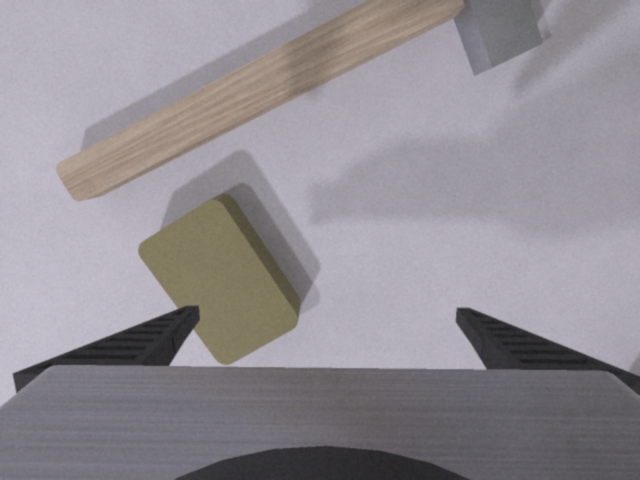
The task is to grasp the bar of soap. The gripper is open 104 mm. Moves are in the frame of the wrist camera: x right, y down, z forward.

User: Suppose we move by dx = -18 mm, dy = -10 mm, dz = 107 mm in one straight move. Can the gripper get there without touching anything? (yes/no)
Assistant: no

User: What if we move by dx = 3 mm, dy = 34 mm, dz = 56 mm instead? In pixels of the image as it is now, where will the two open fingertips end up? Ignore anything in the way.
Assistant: (234, 355) and (426, 357)

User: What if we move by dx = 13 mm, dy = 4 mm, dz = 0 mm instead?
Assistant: (231, 323) and (488, 325)

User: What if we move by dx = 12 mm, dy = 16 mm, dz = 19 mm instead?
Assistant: (237, 340) and (467, 342)

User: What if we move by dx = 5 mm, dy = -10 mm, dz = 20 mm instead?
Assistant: (224, 283) and (453, 285)

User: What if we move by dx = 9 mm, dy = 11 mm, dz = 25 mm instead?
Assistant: (234, 326) and (457, 328)

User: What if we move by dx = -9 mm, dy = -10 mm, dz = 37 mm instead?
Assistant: (203, 279) and (411, 280)

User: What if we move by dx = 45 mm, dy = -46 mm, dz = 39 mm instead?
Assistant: (311, 207) and (518, 207)

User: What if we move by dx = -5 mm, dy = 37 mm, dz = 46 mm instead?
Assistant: (217, 367) and (416, 369)
